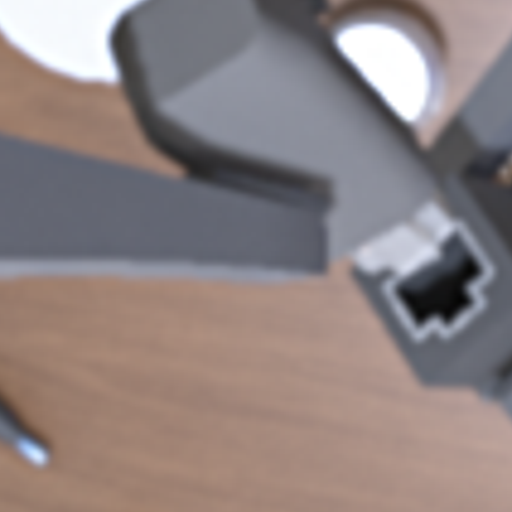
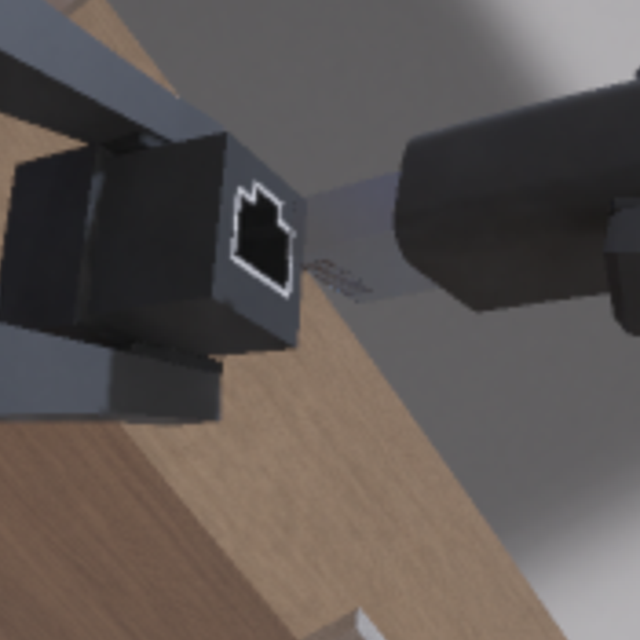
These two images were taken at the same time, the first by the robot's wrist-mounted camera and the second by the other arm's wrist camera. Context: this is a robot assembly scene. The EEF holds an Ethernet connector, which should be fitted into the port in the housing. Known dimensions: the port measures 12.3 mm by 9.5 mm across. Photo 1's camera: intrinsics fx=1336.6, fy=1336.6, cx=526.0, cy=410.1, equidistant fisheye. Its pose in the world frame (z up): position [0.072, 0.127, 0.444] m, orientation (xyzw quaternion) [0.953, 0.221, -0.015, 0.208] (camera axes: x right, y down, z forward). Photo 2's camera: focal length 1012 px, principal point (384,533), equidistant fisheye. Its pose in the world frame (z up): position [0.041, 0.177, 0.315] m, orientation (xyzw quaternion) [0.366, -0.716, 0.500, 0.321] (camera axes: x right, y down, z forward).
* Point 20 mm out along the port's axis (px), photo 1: (347,268)
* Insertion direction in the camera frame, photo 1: [0.45, -0.02, 0.89]
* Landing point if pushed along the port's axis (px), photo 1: (444,235)
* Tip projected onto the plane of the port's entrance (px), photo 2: (243,264)
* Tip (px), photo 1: (403,227)
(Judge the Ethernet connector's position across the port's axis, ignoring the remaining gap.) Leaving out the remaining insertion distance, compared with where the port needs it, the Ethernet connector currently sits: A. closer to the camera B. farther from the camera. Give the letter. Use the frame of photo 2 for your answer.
A
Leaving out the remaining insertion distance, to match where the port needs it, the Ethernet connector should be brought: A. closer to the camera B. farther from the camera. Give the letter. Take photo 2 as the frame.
B
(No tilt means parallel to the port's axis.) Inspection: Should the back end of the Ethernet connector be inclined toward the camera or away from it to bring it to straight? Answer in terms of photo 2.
The back end should be inclined 15° away from the camera.
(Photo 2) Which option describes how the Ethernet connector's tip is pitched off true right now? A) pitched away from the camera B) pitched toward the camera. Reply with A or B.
A
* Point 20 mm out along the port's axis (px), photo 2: (435,222)
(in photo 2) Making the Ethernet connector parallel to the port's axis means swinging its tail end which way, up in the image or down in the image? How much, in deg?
5° down
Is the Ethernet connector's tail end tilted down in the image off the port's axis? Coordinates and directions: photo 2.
No
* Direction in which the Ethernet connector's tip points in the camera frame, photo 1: [0.24, 0.17, 0.96]
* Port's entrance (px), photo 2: (264,244)
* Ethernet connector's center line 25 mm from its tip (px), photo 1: (322,155)
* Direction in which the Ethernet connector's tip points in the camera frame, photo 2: [-0.79, 0.01, 0.61]
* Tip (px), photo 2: (325,253)
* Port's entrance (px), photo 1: (437,280)
